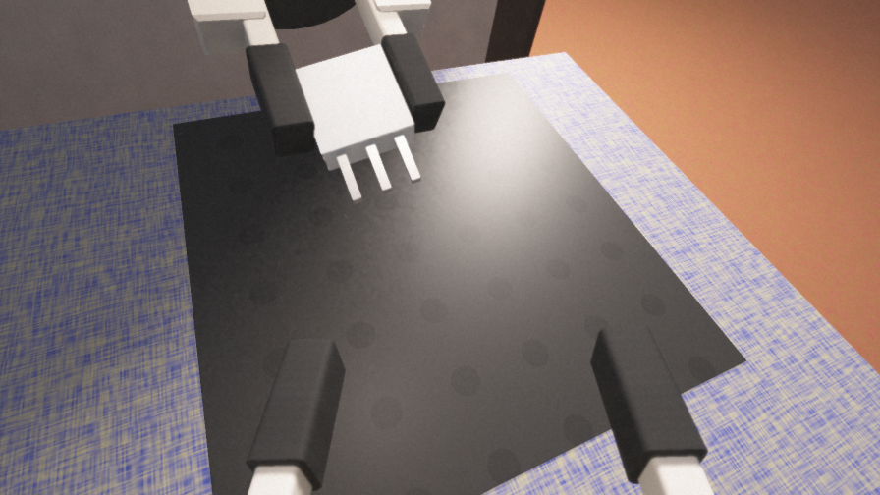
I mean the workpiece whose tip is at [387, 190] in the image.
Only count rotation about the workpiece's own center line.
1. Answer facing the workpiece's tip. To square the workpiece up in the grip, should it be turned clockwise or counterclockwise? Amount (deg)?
Clockwise, 15 deg
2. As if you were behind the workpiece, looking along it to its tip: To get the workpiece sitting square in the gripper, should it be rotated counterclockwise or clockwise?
Counterclockwise
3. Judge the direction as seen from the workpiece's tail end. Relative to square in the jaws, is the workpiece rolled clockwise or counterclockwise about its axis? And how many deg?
Clockwise, 15 deg
